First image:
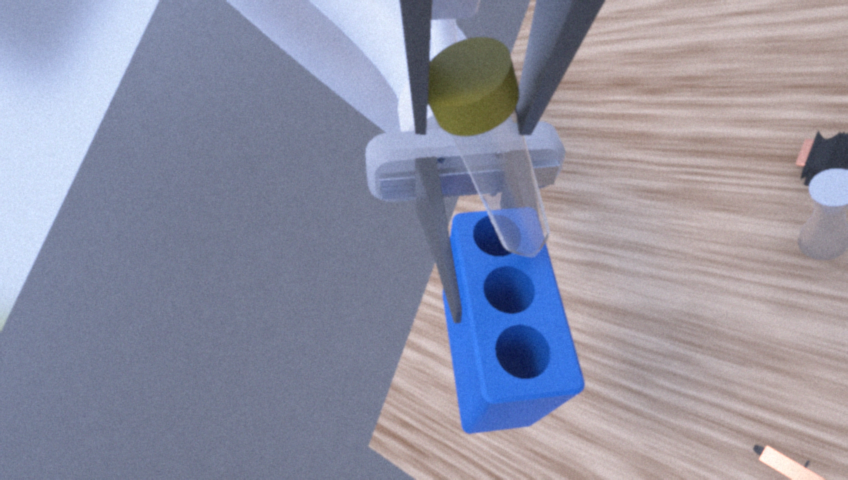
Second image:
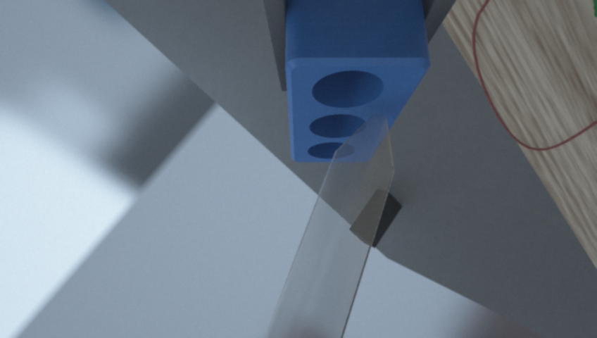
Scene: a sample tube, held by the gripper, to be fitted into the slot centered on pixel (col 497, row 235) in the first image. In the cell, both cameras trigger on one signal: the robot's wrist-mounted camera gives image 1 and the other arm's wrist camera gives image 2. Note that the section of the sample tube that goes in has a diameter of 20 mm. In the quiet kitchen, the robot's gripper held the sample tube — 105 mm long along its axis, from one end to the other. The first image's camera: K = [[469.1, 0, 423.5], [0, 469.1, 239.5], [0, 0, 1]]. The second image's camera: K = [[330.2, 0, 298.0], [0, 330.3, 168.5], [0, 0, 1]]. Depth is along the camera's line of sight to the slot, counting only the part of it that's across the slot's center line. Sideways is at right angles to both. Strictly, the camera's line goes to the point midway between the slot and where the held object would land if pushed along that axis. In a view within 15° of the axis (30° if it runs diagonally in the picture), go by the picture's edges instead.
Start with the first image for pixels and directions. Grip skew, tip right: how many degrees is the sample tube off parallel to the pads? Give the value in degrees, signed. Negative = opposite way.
22
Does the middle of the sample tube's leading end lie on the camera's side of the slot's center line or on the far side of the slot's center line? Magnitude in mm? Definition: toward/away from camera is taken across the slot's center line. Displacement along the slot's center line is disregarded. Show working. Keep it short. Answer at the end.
The first image: tip at x=531, y=252, slot at x=497, y=235
The second image: tip at x=379, y=118, slot at x=347, y=91
Let g be the gap along the axis, d the offset away from the first image's camera, and s the offset to the right in the first image
s ≈ 16.9 mm
In the first image it looks -2.8 mm out along the axis: 0.52 g + 0.85 d - 0.06 s = -2.8
In the second image it looks 9.9 mm out along the axis: 0.86 g - 0.39 d + 0.32 s = 9.9
Solving: g = 3.3 mm, d = -4.1 mm
Answer: 4.1 mm to the camera's side
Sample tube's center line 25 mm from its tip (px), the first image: x=521, y=224
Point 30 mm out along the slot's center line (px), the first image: x=508, y=197
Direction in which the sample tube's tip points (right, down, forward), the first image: [0.35, 0.47, 0.81]
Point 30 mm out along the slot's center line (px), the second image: x=352, y=184
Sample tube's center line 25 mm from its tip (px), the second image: x=356, y=182
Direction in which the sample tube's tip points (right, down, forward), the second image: [0.37, -0.87, 0.32]
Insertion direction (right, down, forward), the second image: [0.00, -0.96, 0.30]
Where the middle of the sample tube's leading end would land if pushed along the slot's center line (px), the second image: x=378, y=109
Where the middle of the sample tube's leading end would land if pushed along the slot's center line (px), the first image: x=529, y=255
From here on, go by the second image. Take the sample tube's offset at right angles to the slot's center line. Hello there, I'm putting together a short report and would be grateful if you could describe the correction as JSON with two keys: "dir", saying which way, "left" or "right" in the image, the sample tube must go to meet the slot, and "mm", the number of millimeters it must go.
{"dir": "left", "mm": 9.7}
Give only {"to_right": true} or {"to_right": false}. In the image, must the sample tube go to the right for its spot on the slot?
{"to_right": false}
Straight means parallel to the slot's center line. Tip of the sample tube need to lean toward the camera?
Yes
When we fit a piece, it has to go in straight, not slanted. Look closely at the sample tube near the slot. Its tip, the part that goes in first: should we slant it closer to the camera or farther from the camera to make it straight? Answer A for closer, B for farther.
A
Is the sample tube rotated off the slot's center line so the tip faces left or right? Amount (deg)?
20° right
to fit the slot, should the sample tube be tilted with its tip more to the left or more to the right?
left
